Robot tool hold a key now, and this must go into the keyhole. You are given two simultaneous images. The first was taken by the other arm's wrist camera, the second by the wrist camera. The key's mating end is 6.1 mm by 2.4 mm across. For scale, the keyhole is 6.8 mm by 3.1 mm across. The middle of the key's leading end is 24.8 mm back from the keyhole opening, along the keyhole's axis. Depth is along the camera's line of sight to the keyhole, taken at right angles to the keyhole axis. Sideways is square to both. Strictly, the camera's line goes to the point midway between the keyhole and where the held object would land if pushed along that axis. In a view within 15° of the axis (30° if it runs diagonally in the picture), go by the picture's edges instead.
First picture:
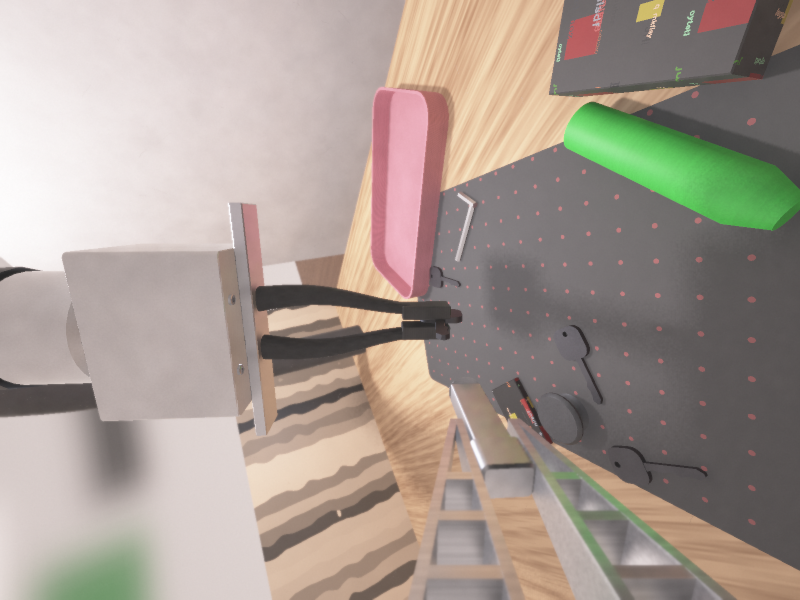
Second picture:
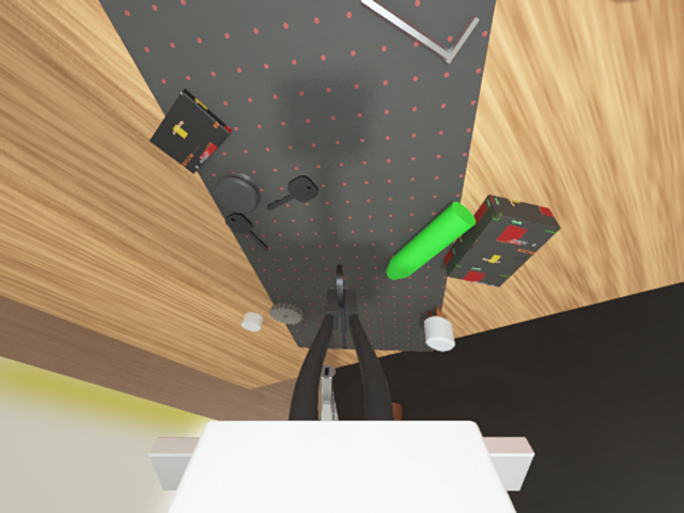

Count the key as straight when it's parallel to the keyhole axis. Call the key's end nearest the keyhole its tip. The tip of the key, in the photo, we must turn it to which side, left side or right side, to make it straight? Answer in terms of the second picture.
left

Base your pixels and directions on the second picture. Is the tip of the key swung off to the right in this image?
Yes.

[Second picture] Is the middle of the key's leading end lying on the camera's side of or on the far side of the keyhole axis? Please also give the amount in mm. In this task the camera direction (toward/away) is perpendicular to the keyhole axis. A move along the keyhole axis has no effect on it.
4 mm to the camera's side

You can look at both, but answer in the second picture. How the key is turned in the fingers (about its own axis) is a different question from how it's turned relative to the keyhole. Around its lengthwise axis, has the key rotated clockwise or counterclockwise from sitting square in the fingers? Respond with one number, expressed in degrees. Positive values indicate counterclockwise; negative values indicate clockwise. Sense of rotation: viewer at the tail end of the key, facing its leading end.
0

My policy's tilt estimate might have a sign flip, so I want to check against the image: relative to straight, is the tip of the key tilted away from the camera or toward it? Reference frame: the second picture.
The tip is tilted toward the camera.

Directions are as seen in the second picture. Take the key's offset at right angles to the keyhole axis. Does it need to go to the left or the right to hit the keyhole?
left

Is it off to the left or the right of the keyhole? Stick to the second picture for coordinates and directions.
right
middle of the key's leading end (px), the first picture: (443,337)
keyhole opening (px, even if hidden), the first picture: (464,391)
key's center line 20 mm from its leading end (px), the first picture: (442,326)
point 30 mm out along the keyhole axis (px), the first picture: (449,359)
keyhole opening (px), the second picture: (326,371)
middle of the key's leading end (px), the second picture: (344,347)
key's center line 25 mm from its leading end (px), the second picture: (342,313)
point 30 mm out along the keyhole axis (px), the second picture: (325,337)
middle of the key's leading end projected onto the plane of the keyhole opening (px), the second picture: (344,376)
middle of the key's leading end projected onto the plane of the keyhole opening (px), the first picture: (455,360)
